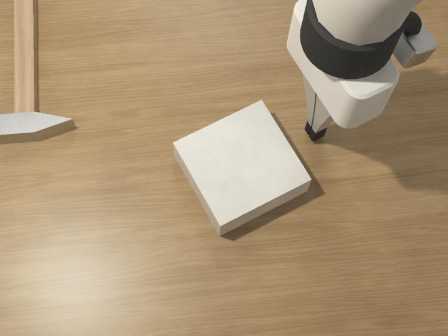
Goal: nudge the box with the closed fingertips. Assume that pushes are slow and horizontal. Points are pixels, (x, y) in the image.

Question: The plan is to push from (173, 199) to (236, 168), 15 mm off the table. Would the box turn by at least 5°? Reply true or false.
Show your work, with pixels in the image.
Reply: In the image, it goes mostly right.
The center of mass is at (240, 167).
The push's line passes through the center of mass.
Pushing right, through the center of mass, slides it with almost no turn.
Answer: false
